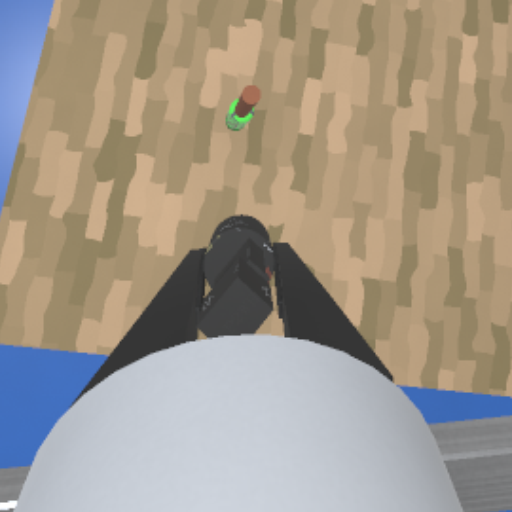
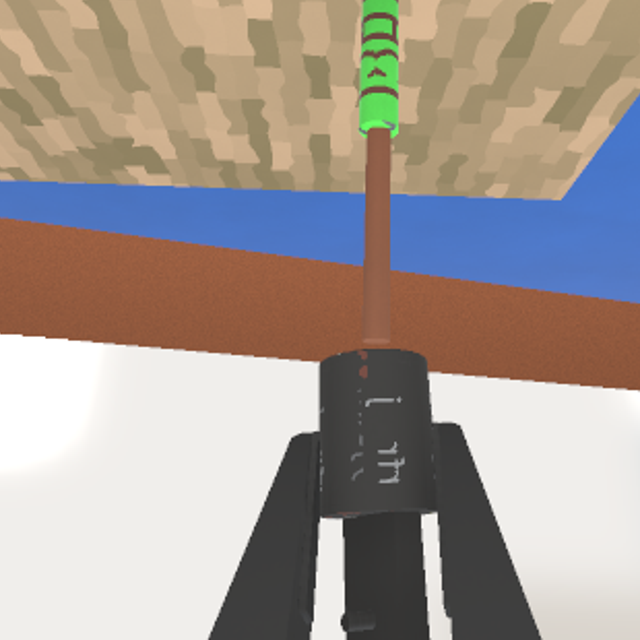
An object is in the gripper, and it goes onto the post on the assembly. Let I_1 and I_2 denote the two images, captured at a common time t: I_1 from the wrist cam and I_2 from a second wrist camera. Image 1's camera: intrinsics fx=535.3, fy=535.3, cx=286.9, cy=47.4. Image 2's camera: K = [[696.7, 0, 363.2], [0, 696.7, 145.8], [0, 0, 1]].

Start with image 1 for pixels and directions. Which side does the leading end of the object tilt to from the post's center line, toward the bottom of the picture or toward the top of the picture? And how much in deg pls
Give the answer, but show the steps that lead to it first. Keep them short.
Leading end at (240, 245)
50 mm back along its center line: (236, 302)
If it were straight, that would be at (255, 285)
The difference has a component of 16.9 px toward the bottom of the picture
At about 5.7 px/mm, that's 16.9 / 5.7 = 3.0 mm
Its rear end leans asin(3.0 / 50) = 3° that way, so its leading end points toward the top of the picture
Answer: up, 3 degrees
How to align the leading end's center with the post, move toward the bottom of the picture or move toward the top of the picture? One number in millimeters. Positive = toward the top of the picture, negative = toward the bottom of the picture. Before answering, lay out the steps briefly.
Leading end at (240, 245), post at (251, 94)
Gap along the axis ≈ 12.6 mm
Pushed straight on, it lands at (238, 239)
Its miss has a component of 145.0 px toward the bottom of the picture
Scale that way ≈ 3.29 px/mm
Offset = 145.0 / 3.29 = 44.1 mm
Answer: +44.1
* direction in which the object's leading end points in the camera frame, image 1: [-0.07, 0.15, 0.99]
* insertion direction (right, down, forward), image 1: [-0.14, 0.21, 0.97]
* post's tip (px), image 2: (376, 341)
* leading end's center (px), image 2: (372, 362)
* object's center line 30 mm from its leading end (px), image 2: (383, 589)
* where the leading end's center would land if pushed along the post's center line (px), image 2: (374, 283)
